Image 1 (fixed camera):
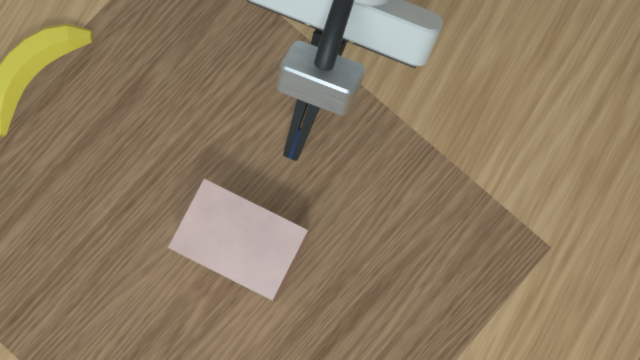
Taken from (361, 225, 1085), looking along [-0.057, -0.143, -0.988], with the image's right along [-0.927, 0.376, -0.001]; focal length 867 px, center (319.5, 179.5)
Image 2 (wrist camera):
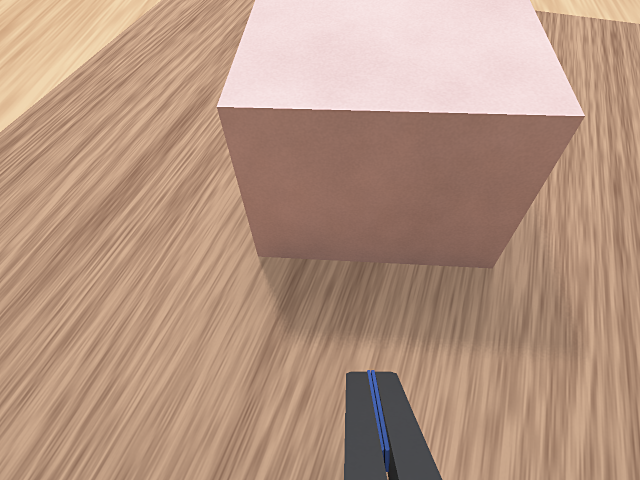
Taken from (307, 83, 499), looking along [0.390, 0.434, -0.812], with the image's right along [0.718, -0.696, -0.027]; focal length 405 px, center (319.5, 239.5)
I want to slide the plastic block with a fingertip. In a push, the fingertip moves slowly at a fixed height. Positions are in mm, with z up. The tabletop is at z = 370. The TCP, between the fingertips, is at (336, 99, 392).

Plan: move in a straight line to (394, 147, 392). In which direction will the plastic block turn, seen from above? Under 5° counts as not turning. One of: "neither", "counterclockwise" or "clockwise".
neither
